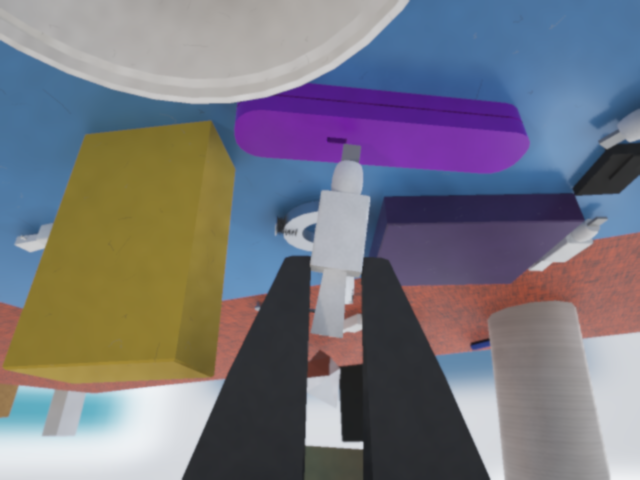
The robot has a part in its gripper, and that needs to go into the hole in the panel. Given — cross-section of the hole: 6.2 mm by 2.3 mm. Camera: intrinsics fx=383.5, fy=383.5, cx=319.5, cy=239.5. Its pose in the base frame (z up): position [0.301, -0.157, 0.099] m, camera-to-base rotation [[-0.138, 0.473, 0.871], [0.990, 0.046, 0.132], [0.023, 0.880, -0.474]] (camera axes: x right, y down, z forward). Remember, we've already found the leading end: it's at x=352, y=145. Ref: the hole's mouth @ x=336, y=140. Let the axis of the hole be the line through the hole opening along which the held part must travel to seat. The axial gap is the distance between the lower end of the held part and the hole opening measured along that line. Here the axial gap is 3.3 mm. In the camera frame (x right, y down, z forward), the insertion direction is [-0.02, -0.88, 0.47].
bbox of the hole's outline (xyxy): [326, 137, 346, 143]
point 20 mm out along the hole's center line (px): x=339, y=192
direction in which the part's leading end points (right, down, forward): [0.14, -0.95, 0.26]
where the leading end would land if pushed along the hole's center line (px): x=351, y=138

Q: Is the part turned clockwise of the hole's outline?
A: No.

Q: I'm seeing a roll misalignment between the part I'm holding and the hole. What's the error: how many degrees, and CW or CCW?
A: 7° CCW

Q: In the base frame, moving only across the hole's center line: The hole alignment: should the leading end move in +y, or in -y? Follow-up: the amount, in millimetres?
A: -y, 4.5 mm

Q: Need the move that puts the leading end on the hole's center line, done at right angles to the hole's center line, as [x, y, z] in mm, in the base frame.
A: [1.7, -4.5, 0.0]

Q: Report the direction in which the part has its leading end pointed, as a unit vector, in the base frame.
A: [-0.24, 0.13, -0.96]

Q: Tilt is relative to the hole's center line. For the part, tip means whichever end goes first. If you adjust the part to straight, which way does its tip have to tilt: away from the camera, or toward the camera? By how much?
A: Away from the camera, 12 degrees

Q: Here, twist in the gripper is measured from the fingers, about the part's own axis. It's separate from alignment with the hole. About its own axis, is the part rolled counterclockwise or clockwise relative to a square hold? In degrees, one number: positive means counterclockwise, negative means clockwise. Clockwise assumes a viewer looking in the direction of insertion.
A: 0

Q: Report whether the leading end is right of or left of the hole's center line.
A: right

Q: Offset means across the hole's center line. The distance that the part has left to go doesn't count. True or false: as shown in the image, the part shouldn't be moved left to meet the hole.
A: False
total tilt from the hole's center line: 16°
